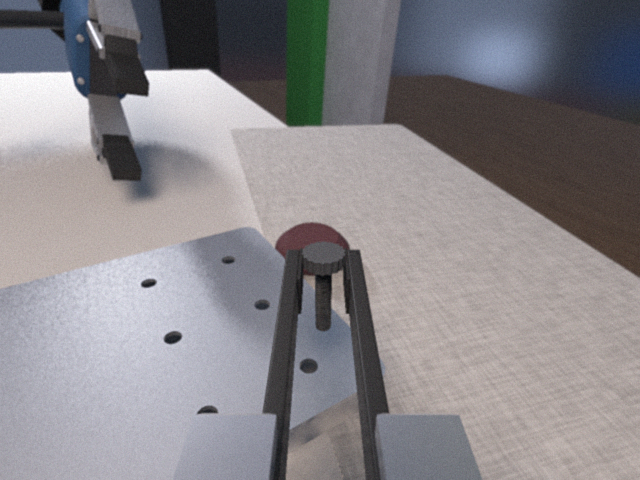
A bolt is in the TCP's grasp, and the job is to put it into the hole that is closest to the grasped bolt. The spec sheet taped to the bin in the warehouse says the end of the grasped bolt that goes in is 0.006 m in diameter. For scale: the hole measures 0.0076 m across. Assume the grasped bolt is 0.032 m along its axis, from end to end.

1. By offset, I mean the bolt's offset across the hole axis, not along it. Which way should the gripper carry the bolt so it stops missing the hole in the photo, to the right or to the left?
It should carry it to the left.
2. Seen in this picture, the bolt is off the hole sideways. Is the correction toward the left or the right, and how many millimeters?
Toward the left, 4.4 mm
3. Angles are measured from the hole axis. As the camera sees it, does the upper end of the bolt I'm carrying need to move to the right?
Yes
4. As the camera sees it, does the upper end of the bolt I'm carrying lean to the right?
No
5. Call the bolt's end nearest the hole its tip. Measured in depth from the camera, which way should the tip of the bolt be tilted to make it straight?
Away from the camera
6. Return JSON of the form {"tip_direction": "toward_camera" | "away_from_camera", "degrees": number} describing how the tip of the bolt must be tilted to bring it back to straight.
{"tip_direction": "away_from_camera", "degrees": 3.5}
